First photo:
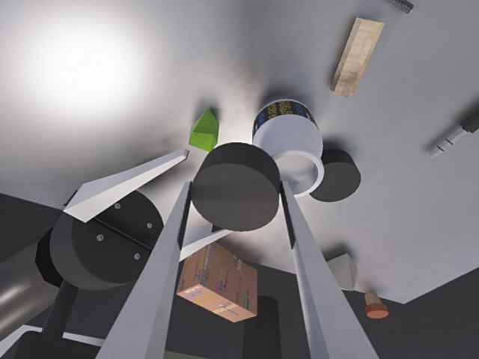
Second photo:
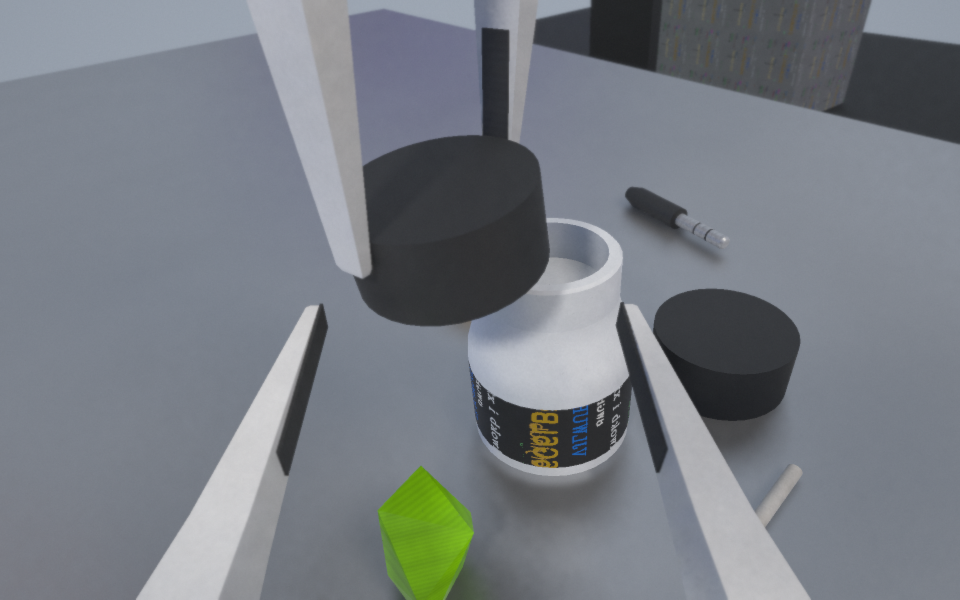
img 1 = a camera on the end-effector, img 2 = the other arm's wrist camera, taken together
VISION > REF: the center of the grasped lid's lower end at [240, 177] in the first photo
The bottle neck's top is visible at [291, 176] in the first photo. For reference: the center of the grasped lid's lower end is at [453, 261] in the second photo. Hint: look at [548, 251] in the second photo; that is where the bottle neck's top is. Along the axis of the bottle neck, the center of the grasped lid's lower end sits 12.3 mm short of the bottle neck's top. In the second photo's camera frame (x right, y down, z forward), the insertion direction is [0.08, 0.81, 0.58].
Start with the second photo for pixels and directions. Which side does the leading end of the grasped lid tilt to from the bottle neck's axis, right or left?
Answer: right
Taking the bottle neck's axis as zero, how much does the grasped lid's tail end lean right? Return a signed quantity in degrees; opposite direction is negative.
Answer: -5
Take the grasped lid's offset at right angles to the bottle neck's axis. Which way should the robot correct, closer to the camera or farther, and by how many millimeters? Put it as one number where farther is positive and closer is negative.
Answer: +21.9 mm
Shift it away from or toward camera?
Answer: Away
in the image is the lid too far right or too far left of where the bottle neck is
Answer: too far left
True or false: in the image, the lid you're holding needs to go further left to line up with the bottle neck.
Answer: False
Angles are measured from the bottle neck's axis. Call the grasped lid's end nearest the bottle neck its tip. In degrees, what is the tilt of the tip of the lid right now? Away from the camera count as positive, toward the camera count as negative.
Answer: +4°
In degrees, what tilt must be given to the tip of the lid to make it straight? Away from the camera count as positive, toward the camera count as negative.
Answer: -4°
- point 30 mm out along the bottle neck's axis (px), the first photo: [297, 210]
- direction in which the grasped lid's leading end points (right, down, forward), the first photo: [0.16, -0.59, 0.79]
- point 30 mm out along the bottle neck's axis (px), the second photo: [547, 147]
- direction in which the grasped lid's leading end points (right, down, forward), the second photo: [0.17, 0.76, 0.63]
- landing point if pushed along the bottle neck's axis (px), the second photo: [458, 303]
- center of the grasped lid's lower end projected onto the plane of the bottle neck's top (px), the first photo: [241, 164]
